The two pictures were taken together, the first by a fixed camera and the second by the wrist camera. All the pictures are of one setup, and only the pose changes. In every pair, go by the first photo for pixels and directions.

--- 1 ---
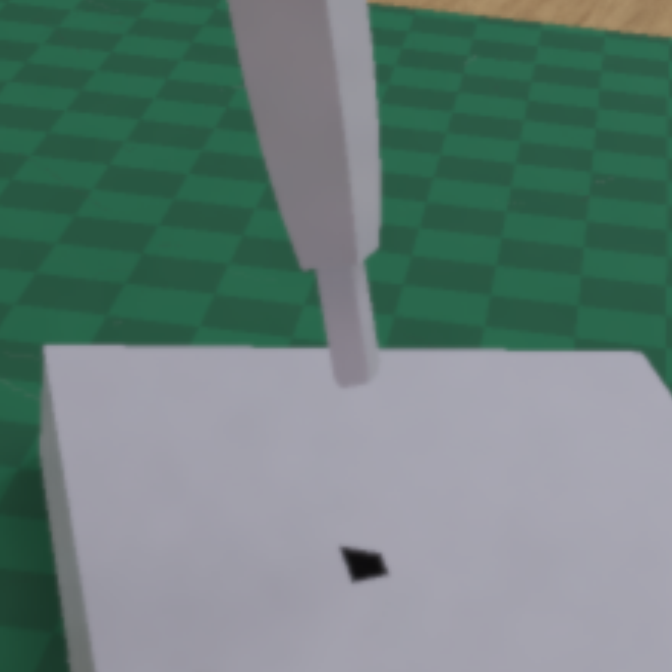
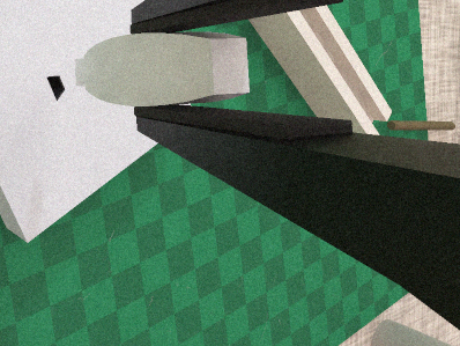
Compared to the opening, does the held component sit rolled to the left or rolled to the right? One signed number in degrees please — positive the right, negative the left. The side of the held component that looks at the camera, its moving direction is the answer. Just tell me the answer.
-25

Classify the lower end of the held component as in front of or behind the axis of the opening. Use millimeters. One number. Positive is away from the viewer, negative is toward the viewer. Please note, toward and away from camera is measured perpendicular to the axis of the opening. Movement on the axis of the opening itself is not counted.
+5

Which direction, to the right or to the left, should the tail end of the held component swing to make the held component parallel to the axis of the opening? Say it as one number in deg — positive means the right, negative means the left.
+14

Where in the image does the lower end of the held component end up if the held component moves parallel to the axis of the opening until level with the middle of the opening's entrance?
[346, 536]

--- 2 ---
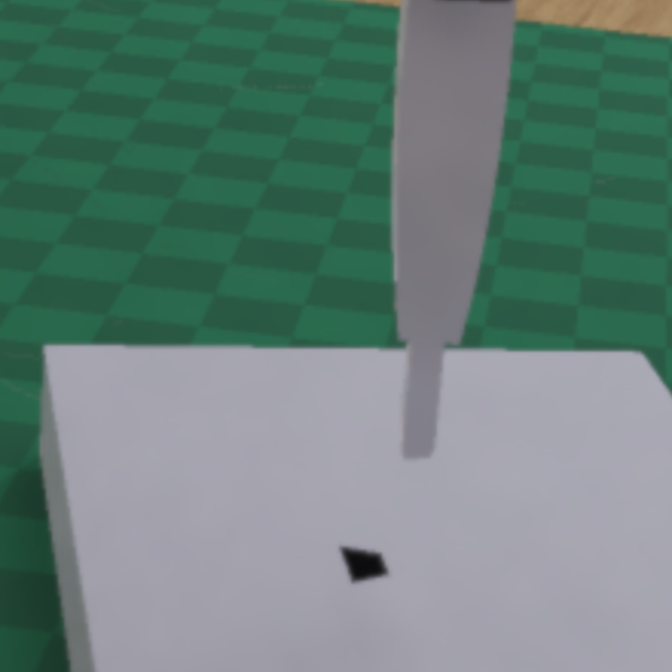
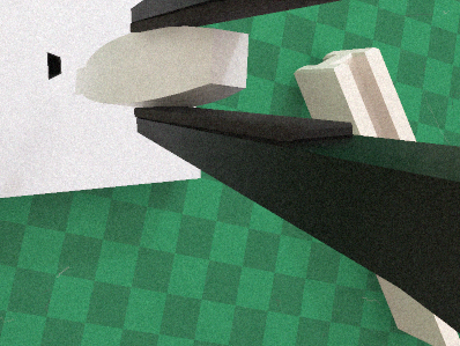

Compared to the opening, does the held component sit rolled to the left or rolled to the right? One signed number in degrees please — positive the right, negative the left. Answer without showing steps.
-10

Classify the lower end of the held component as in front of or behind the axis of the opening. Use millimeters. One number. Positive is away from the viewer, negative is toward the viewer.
-4

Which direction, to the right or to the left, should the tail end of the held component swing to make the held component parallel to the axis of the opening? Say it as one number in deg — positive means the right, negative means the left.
0

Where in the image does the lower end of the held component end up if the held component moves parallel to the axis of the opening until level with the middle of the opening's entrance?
[402, 588]

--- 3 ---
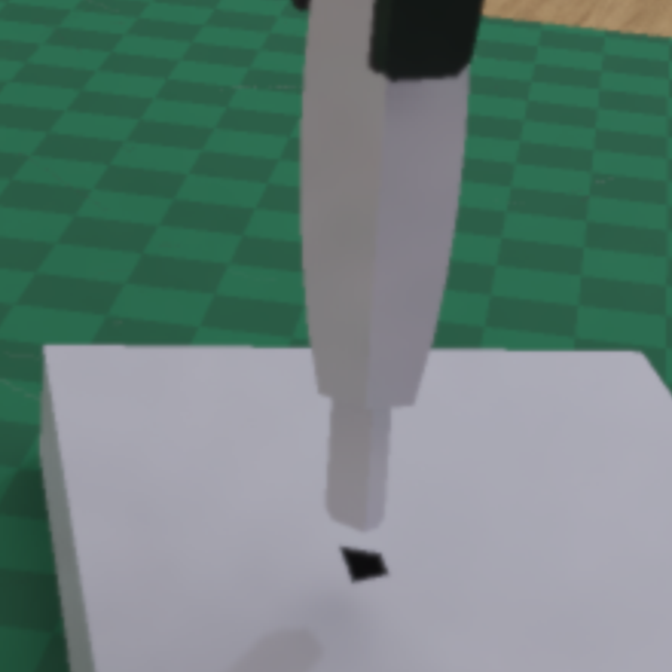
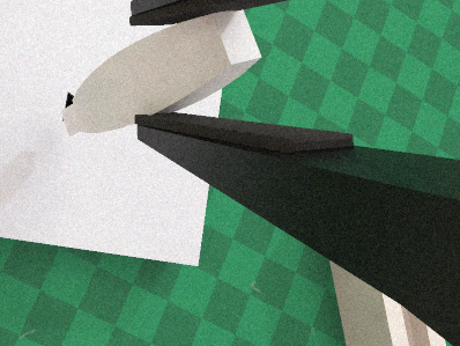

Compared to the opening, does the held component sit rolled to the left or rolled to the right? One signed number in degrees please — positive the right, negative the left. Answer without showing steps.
+25

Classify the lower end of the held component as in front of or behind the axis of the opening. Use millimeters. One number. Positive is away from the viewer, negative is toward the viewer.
-4

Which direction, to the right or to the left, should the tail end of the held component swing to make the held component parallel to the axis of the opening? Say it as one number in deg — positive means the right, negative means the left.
+2

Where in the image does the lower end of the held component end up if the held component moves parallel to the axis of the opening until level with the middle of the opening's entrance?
[352, 584]

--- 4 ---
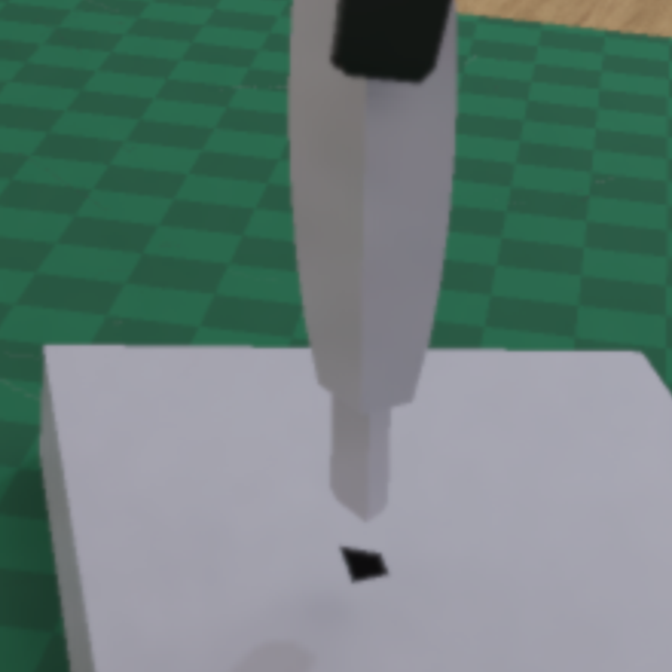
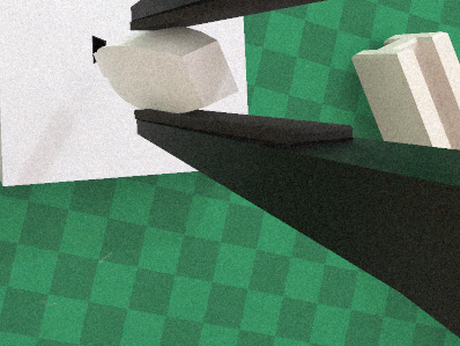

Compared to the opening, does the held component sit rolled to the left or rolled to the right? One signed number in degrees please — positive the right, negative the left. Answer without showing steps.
+22

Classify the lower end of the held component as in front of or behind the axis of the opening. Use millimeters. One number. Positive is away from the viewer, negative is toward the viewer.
-4

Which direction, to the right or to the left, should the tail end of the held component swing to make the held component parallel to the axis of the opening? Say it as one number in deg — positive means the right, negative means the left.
+4

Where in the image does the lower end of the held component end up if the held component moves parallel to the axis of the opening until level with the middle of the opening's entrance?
[355, 580]
